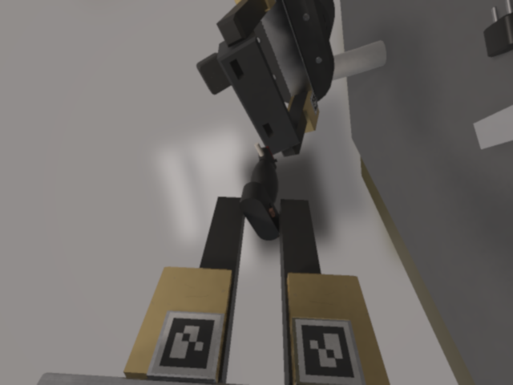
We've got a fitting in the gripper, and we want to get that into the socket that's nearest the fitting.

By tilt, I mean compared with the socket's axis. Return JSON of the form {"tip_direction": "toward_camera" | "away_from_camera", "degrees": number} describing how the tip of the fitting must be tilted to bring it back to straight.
{"tip_direction": "toward_camera", "degrees": 3}
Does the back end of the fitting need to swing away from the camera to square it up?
Yes
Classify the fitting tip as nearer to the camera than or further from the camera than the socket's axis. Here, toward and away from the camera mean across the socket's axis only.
Further
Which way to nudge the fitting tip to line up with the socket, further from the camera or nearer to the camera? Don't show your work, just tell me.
Nearer
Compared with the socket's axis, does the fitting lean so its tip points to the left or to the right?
Right
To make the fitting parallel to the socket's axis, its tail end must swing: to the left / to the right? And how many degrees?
Right, 10°
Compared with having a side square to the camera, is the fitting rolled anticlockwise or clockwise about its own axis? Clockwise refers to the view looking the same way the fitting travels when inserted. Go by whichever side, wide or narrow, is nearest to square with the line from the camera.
Anticlockwise
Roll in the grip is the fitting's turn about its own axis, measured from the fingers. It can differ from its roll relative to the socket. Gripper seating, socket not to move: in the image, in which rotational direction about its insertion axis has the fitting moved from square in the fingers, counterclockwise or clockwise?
Counterclockwise
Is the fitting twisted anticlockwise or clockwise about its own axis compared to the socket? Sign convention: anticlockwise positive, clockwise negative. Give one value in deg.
-1
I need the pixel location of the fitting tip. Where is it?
(268, 153)
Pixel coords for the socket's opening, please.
(268, 130)
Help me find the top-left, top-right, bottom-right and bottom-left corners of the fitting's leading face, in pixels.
(262, 147), (268, 145), (274, 158), (268, 160)
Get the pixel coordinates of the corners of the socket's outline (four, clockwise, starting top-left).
(262, 125), (268, 122), (274, 135), (268, 138)
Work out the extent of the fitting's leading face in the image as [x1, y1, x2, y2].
[262, 145, 274, 160]
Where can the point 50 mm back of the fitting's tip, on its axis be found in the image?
(261, 206)
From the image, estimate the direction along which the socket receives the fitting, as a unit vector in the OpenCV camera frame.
[-0.08, -0.66, 0.75]
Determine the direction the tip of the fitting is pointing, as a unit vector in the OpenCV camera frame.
[0.10, -0.65, 0.76]
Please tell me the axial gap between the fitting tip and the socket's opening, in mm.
17.6 mm
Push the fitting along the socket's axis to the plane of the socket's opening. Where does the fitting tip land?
(265, 139)
